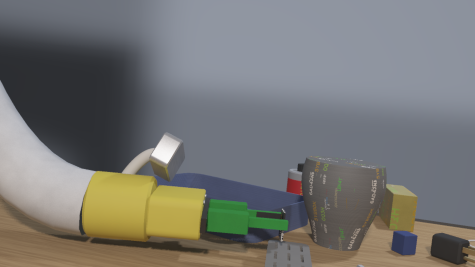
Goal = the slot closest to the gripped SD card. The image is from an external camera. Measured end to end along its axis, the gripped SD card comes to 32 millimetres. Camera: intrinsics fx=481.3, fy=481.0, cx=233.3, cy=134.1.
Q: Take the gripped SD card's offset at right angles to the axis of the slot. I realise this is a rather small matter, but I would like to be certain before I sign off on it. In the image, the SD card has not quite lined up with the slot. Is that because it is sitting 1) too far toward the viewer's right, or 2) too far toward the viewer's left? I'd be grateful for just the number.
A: 1
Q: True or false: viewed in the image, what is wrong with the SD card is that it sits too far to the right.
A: True
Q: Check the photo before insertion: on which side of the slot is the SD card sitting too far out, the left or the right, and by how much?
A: The right, 3.8 mm
